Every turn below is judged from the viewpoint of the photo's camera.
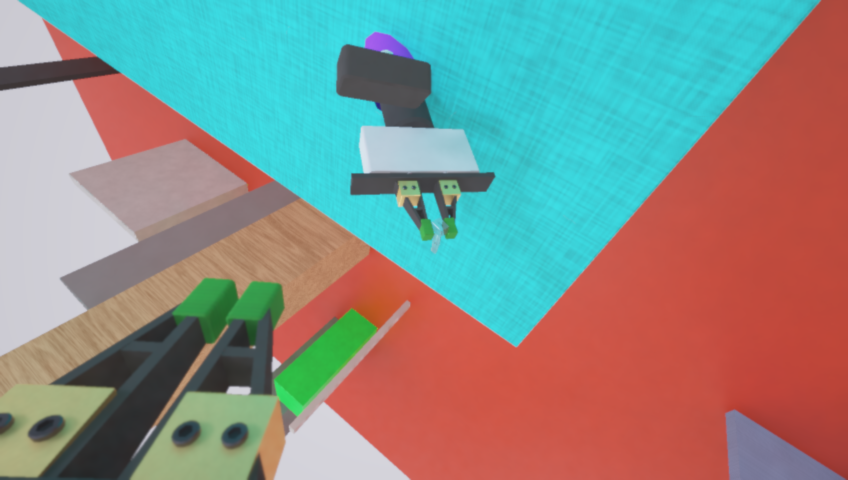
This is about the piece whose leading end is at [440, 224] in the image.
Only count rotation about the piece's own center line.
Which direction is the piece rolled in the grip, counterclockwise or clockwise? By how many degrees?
25° counterclockwise

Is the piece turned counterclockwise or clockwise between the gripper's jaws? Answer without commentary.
counterclockwise
